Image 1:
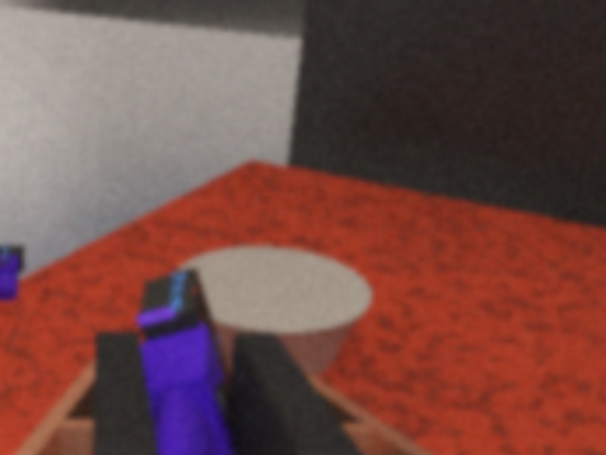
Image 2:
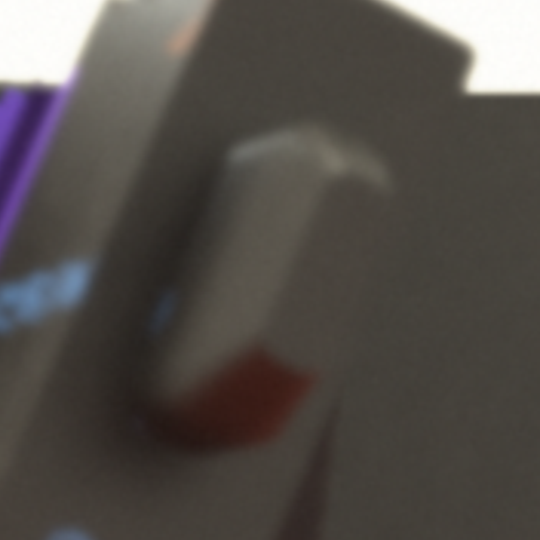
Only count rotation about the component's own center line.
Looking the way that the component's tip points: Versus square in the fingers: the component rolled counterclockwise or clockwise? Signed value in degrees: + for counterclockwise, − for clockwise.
20

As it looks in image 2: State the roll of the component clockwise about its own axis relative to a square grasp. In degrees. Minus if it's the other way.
20

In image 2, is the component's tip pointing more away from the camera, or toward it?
toward

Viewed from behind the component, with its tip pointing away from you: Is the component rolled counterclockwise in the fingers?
yes
